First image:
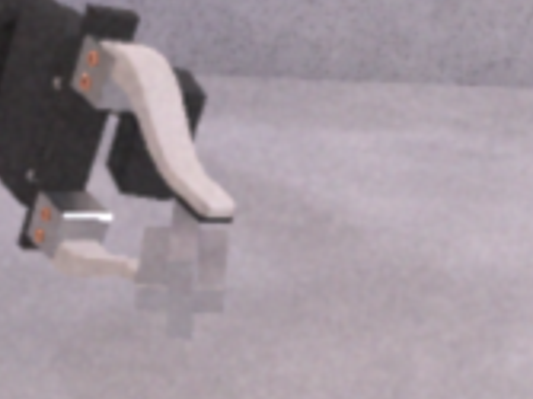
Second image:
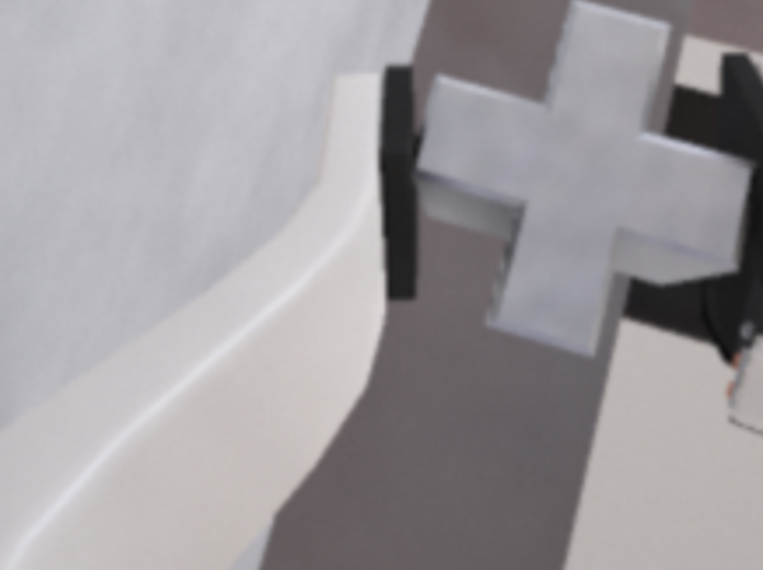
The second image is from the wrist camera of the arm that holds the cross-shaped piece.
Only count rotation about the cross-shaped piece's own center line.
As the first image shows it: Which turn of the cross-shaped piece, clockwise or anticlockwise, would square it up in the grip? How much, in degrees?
clockwise, 17.9°
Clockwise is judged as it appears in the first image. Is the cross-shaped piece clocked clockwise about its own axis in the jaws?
no
